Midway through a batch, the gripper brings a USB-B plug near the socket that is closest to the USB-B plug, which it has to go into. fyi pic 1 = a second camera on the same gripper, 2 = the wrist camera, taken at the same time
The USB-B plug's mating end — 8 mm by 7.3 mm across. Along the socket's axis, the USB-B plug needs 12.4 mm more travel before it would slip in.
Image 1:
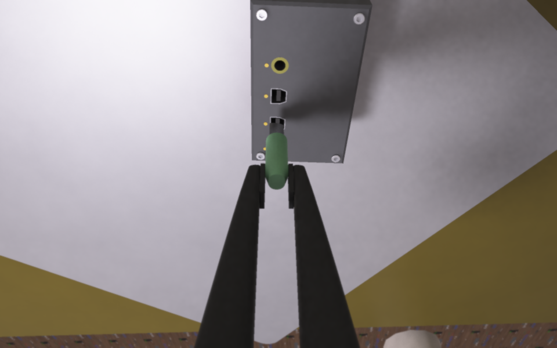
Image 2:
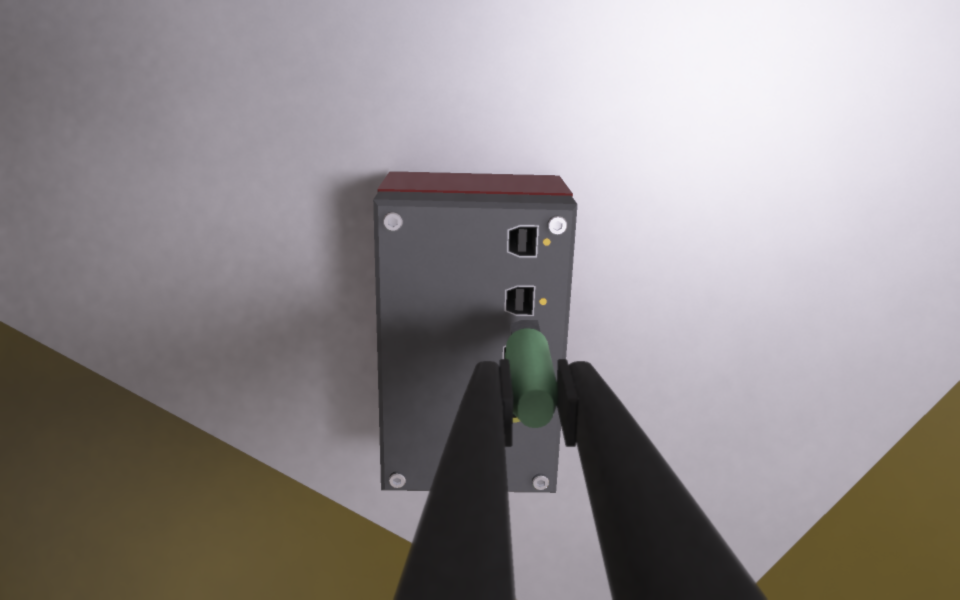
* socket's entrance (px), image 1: (277, 123)
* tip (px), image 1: (276, 129)
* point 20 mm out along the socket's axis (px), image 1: (277, 145)
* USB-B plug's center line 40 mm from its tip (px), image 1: (276, 179)
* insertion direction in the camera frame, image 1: [0.01, -0.65, 0.76]
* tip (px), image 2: (523, 333)
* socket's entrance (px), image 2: (519, 300)
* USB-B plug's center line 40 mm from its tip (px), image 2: (535, 404)
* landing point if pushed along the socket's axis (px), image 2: (520, 316)
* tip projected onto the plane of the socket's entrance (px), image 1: (276, 116)
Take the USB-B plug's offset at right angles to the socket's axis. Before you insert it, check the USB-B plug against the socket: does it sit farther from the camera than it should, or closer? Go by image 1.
Closer
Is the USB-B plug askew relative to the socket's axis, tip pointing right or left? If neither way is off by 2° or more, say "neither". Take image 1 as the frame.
neither
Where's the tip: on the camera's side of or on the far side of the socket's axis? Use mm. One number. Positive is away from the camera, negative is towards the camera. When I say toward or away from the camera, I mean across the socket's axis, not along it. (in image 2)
4.9
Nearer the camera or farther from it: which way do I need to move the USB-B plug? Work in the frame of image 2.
Nearer the camera.
